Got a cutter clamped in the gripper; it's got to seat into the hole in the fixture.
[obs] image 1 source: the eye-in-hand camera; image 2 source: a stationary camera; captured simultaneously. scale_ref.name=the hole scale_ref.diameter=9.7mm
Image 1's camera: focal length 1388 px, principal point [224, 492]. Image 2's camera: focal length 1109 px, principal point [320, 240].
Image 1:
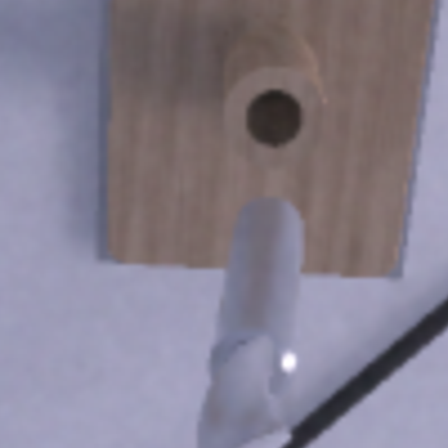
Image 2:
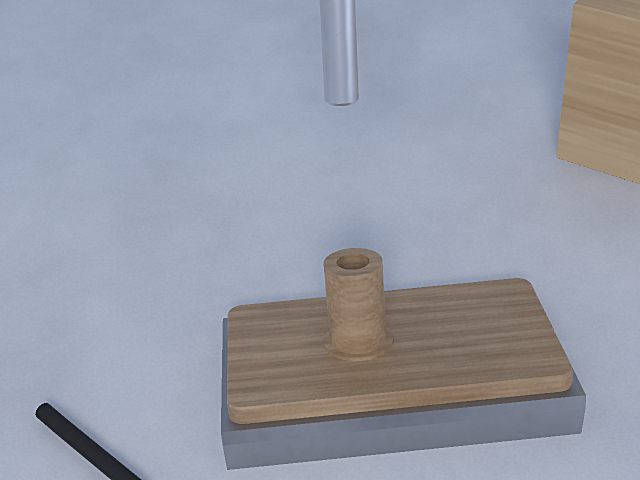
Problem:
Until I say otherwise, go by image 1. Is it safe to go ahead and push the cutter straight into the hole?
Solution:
Not yet. Tilt the cutter's tail end 3.8 deg to the right and 2.3 deg further from the camera, pivoting on its leading end. Move the cutter 2.2 mm to the right. Then push it straight in.
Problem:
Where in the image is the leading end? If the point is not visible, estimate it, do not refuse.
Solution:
[269, 227]
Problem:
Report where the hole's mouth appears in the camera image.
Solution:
[274, 118]
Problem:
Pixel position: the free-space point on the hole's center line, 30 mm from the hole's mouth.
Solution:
[280, 181]
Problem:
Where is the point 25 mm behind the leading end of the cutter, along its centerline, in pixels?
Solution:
[260, 298]
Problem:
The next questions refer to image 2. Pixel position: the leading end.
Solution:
[341, 102]
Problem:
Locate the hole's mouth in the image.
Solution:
[353, 261]
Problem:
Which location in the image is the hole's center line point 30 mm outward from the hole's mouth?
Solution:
[346, 167]
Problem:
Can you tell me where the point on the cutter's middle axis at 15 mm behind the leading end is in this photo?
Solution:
[339, 48]
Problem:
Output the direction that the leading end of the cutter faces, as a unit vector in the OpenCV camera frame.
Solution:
[0.05, 0.92, 0.39]
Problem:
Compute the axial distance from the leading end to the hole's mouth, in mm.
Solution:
48.4
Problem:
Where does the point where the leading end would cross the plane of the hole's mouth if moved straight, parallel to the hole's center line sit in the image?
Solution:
[352, 258]
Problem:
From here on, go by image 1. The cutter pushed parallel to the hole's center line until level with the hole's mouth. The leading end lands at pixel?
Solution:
[261, 117]
